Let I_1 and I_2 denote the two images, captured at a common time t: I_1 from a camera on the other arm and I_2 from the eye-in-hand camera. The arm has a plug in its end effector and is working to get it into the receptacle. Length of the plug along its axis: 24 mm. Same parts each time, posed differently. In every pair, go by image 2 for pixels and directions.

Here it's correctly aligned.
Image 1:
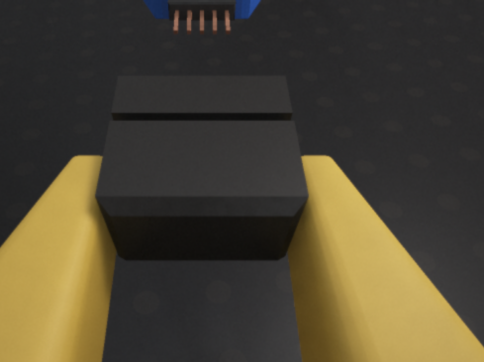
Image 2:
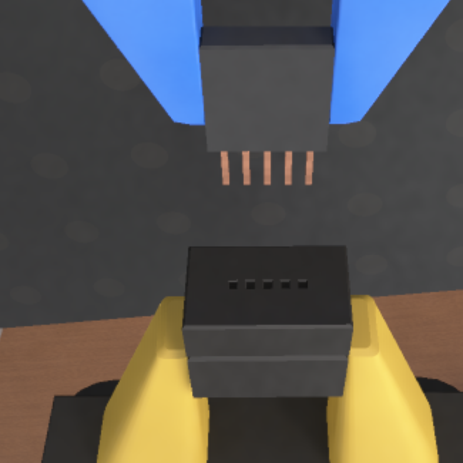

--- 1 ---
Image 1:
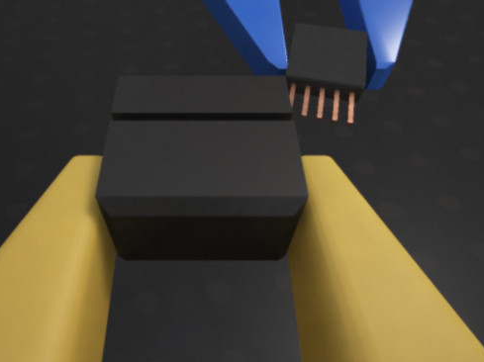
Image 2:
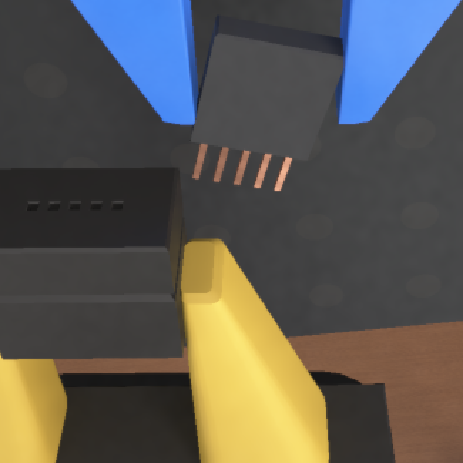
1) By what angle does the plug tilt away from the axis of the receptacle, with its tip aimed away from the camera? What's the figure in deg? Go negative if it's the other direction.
6
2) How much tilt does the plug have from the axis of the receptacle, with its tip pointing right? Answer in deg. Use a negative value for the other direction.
-12
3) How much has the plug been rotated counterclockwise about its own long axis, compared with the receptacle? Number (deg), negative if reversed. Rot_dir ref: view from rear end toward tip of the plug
0
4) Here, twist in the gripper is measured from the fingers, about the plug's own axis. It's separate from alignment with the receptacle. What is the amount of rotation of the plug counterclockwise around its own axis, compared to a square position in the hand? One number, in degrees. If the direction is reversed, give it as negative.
0
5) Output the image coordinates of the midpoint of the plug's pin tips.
(236, 182)
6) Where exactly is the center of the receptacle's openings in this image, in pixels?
(74, 205)

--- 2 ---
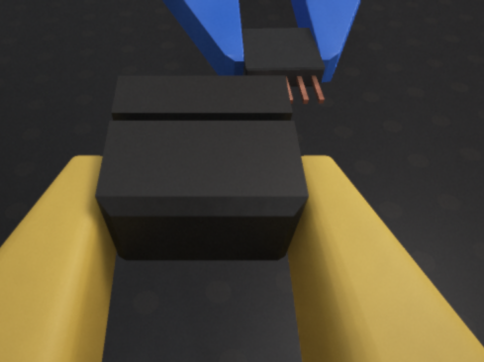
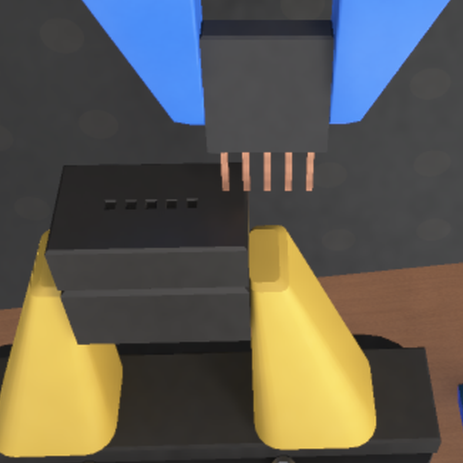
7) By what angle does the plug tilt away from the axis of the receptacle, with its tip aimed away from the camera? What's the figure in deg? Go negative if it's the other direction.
-6
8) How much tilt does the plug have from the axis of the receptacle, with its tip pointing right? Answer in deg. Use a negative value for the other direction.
-1
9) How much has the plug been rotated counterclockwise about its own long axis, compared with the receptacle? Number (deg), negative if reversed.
-1
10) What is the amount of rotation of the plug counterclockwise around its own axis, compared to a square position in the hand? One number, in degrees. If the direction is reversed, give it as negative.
0
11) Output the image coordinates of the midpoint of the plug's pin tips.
(267, 188)
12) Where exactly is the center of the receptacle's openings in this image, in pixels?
(150, 204)

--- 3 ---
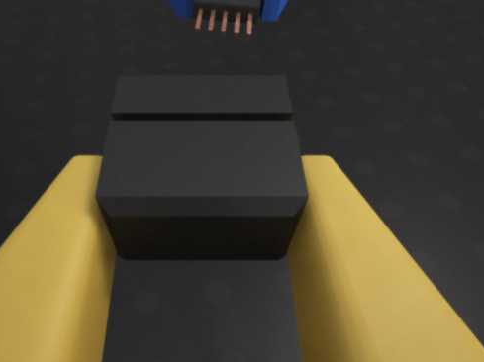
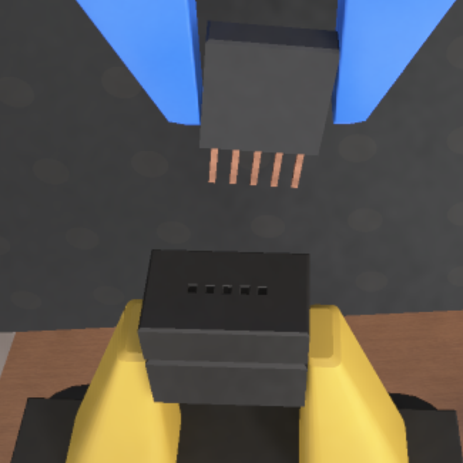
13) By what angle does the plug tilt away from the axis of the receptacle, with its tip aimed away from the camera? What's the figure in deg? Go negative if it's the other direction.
1
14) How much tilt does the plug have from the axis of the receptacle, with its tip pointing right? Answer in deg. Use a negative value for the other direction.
-6
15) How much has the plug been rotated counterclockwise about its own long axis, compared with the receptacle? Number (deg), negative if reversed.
2
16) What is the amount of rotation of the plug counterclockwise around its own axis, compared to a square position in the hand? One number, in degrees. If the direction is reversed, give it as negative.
0
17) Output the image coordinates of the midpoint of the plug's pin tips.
(253, 182)
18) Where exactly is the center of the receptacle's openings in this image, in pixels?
(227, 289)

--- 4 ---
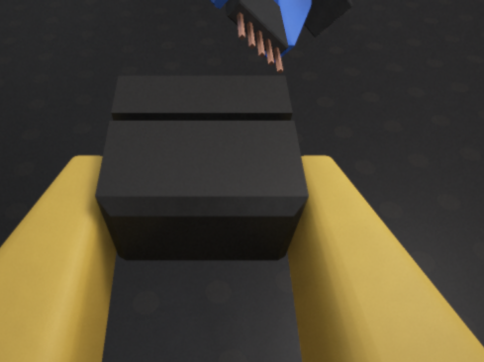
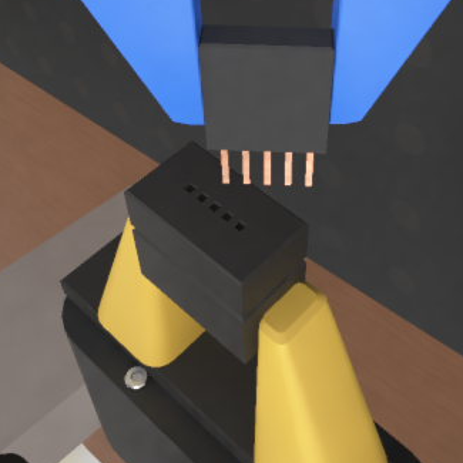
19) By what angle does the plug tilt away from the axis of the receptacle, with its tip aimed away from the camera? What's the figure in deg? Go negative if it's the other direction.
0
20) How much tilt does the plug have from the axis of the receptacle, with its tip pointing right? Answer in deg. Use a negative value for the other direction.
0
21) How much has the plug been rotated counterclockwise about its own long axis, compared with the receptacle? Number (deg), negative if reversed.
40
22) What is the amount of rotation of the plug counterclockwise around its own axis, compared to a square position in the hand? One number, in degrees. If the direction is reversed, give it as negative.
-3
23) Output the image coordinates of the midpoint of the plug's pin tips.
(267, 182)
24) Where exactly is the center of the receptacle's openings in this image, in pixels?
(214, 206)
